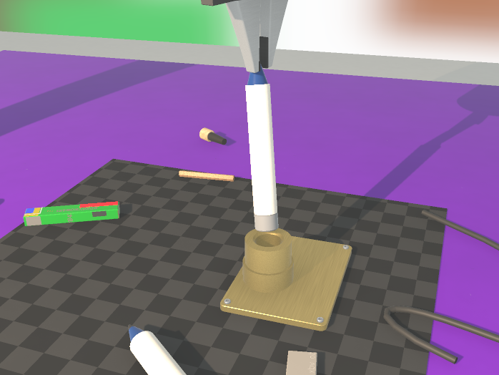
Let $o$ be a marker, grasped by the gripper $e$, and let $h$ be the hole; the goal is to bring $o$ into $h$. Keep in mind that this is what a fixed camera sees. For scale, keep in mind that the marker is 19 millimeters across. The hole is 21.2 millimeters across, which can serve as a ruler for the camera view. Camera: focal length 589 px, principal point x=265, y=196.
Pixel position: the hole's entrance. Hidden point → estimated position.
x=268, y=238
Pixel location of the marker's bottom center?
x=266, y=228
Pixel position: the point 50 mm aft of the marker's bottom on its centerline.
x=262, y=168
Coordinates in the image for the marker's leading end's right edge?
x=277, y=228
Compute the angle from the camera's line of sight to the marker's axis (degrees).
75°
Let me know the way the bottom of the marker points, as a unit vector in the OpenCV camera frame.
[0.06, 0.98, 0.21]
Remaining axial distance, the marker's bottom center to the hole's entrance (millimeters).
5.8 mm
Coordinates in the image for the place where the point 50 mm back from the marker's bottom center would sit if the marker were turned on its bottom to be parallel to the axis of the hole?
x=267, y=173
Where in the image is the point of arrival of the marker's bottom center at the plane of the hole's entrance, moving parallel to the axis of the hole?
x=266, y=235
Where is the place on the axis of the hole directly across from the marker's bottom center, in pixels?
x=268, y=232
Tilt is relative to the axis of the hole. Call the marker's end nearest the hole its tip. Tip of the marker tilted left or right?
Right
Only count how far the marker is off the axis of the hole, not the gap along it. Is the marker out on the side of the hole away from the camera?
Yes
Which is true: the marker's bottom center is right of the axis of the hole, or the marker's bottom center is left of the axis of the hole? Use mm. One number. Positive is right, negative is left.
-1.2
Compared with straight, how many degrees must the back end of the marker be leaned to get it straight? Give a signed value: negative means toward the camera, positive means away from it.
-15°
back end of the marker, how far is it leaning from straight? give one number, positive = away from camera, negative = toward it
+15°
